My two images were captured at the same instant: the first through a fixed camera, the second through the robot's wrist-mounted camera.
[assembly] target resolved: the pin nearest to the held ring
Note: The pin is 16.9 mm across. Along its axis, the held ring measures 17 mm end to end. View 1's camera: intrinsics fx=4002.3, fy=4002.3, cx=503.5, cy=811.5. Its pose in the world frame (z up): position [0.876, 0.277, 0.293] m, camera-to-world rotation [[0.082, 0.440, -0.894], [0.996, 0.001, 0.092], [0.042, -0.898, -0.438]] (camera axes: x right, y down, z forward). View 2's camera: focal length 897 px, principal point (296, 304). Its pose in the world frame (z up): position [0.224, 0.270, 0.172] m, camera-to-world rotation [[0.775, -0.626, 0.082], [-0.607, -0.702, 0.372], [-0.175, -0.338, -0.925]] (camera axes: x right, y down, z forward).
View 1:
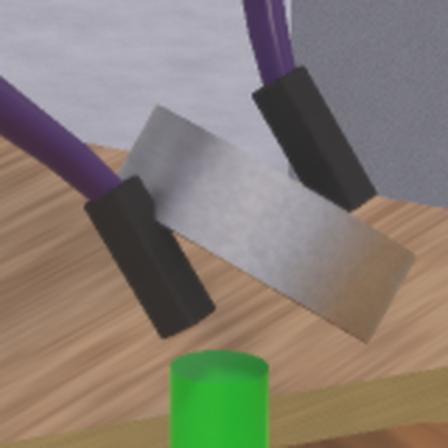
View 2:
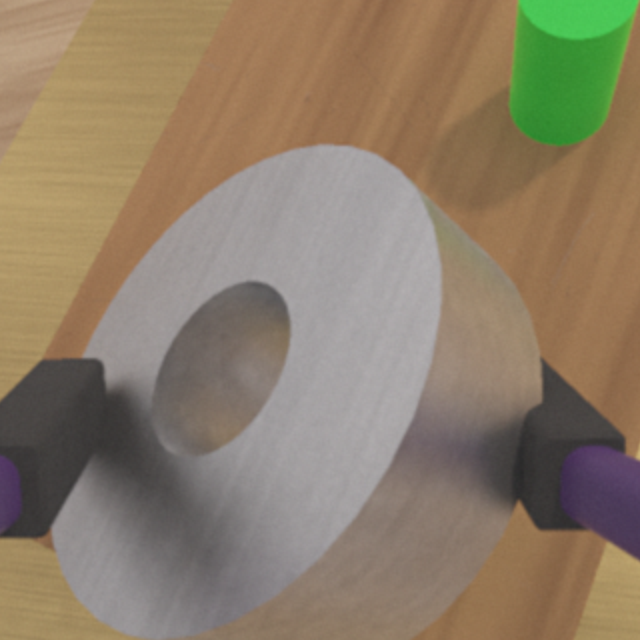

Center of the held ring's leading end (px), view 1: (237, 269)
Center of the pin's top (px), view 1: (219, 366)
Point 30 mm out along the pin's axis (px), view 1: (221, 196)
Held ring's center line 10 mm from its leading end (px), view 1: (266, 217)
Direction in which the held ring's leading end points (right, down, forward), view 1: [-0.50, 0.86, 0.08]
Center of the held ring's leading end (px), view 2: (328, 431)
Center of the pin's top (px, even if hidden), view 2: (384, 457)
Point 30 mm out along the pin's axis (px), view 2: (357, 399)
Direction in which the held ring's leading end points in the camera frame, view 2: [0.65, 0.46, 0.61]
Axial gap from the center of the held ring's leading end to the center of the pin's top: 0.0161 m
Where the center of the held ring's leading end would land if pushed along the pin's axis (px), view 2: (346, 458)
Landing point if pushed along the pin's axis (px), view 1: (236, 359)
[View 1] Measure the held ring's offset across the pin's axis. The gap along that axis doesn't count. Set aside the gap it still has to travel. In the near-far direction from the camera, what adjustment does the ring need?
Move it nearer the camera.
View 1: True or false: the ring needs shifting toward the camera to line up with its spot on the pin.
True
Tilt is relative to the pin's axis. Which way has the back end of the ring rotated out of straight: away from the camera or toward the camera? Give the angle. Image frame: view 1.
Away from the camera, 18.3°
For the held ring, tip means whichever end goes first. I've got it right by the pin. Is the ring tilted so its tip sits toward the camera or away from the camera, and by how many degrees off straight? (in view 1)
Tip toward the camera, 18.3°
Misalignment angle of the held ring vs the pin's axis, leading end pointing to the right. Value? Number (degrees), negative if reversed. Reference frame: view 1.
-28.8
